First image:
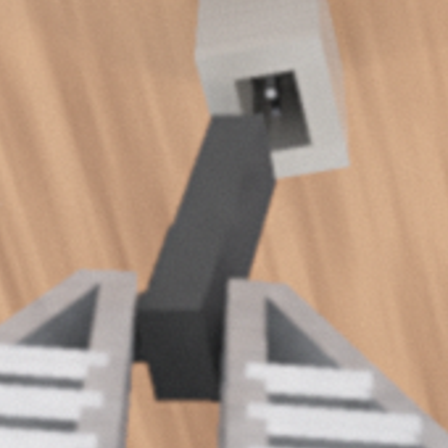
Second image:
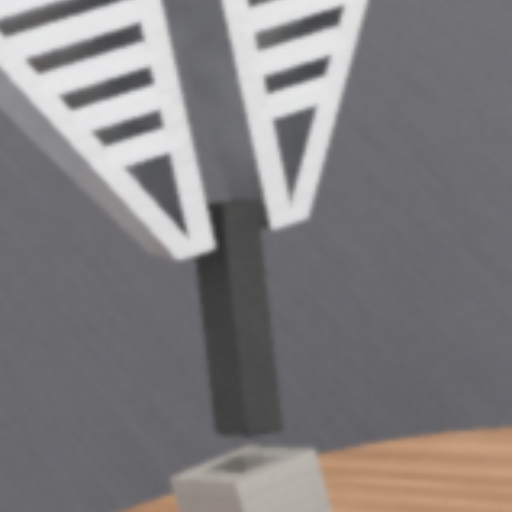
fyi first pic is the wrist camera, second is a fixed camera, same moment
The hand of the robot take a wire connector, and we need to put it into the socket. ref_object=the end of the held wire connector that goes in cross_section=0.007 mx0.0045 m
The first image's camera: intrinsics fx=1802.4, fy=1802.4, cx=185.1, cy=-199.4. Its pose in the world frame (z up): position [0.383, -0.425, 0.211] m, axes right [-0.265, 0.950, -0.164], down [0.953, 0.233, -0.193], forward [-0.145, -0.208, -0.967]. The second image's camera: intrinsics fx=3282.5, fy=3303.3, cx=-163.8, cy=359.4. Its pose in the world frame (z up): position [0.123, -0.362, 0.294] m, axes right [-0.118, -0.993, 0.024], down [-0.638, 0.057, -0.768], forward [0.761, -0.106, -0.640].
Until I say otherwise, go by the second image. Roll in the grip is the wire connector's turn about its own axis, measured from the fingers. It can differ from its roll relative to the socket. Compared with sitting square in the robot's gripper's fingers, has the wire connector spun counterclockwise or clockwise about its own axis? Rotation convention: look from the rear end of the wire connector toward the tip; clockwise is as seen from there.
Counterclockwise
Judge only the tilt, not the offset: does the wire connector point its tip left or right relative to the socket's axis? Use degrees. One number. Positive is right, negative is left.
-9
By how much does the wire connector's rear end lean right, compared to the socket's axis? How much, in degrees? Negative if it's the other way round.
9
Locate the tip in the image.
(249, 433)
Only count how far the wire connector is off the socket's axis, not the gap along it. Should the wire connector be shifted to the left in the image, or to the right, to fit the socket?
It should be shifted to the left.
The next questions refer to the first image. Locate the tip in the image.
(244, 146)
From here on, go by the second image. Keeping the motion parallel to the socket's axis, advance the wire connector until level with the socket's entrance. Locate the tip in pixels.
(255, 455)
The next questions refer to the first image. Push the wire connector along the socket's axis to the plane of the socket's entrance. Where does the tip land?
(245, 129)
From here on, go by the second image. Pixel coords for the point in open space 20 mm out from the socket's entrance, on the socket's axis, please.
(192, 289)
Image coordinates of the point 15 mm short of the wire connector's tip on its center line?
(233, 297)
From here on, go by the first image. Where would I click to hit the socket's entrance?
(273, 113)
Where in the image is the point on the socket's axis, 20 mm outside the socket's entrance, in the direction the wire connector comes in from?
(273, 261)
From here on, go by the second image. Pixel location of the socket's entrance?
(241, 463)
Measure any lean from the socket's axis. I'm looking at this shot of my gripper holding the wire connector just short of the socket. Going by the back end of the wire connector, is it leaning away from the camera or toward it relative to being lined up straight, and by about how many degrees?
Away from the camera, 5°
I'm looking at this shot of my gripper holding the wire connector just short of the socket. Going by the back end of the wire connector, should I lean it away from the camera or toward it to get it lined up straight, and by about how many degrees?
Toward the camera, 5°
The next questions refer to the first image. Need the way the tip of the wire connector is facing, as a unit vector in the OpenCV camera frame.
[0.22, -0.43, 0.88]
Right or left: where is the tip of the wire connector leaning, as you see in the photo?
right
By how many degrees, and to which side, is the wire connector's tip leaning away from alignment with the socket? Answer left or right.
10 degrees, right
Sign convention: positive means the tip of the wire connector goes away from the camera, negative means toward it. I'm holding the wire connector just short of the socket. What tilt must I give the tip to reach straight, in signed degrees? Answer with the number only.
2
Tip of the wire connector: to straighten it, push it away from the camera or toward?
Away
